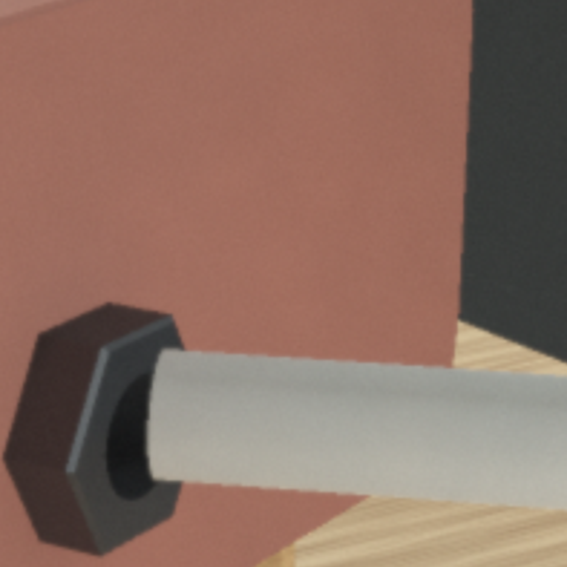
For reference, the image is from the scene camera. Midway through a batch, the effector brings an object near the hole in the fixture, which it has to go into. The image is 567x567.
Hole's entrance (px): [141, 436]
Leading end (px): [160, 414]
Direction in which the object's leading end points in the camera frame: [-0.97, -0.08, 0.23]
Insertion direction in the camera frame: [-0.81, -0.21, 0.55]
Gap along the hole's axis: 4 mm
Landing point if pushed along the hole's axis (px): [113, 404]
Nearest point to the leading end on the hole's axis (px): [187, 446]
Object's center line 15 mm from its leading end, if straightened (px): [355, 455]
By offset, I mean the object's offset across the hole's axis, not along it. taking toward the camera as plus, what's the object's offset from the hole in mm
+5 mm
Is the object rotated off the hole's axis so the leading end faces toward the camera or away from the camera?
Toward
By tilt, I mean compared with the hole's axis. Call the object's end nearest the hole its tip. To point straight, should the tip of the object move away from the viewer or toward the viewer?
away
